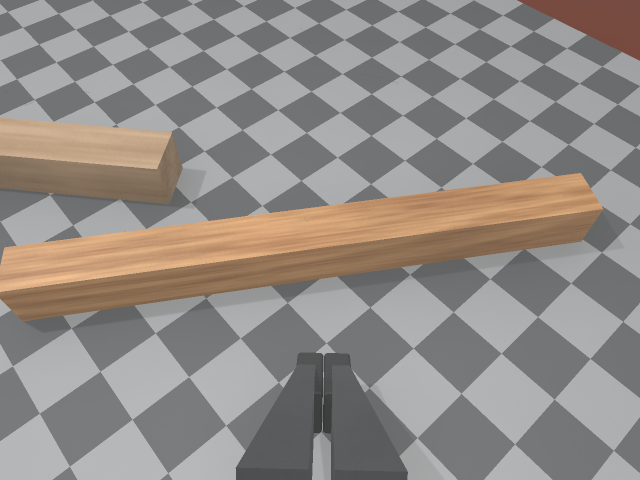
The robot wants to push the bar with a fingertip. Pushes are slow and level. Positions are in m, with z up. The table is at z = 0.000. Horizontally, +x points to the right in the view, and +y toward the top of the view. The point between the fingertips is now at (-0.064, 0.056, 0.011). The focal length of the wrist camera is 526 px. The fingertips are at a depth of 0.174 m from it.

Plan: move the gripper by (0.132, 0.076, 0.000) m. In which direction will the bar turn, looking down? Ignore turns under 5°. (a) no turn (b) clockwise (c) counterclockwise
a

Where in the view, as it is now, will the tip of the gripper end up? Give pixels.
(639, 197)

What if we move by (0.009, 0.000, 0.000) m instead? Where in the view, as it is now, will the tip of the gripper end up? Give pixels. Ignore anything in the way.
(349, 371)

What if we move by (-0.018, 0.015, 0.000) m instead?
(271, 330)

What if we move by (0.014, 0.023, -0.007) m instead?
(361, 318)

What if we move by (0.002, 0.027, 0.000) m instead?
(328, 298)

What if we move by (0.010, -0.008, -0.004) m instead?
(353, 399)

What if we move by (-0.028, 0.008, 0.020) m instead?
(232, 322)

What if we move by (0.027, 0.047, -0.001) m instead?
(393, 255)
